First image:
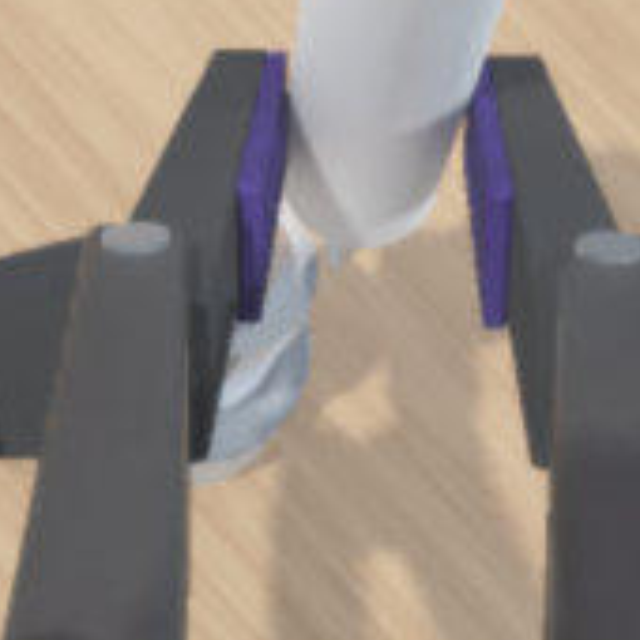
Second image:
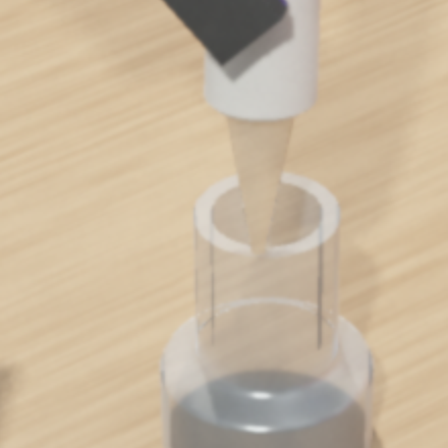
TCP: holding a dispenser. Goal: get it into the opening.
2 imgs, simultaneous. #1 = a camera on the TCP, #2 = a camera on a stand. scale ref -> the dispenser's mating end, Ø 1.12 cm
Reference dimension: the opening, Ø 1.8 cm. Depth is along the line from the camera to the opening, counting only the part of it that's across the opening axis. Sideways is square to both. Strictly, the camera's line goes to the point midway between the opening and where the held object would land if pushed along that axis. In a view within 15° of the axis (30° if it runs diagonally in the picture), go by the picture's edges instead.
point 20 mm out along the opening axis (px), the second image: (266, 109)
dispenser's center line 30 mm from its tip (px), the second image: (261, 74)
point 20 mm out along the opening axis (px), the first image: (254, 201)
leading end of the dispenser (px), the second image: (257, 250)
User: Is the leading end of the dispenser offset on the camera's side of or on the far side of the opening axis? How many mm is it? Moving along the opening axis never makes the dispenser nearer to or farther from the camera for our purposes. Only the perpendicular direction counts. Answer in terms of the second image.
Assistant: camera's side, 13.6 mm
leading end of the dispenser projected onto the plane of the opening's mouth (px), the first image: (333, 267)
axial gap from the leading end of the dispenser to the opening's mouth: 2.7 mm
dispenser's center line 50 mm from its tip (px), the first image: (381, 77)
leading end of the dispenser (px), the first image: (338, 260)
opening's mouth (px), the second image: (266, 213)
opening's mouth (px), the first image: (223, 261)
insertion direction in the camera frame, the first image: [-0.25, 0.37, 0.89]
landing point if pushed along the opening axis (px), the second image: (257, 264)
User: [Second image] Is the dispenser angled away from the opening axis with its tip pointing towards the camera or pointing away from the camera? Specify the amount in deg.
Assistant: towards, 8 degrees
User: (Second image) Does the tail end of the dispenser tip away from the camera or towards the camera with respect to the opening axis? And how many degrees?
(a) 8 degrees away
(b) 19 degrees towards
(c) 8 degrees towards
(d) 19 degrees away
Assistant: a
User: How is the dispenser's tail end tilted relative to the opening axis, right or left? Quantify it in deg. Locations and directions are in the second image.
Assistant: right, 1 degree
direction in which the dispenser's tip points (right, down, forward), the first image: [-0.10, 0.38, 0.92]
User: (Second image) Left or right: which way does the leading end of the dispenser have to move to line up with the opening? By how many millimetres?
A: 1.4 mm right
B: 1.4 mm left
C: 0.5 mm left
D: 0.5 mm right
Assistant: A
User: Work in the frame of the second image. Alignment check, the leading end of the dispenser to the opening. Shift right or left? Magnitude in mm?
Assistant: right, 1.4 mm
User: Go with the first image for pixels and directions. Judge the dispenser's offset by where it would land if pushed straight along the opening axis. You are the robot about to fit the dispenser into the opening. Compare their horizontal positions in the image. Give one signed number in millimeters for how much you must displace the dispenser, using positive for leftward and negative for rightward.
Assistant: +11.9 mm
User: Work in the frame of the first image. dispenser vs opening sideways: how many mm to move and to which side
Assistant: 11.9 mm, left
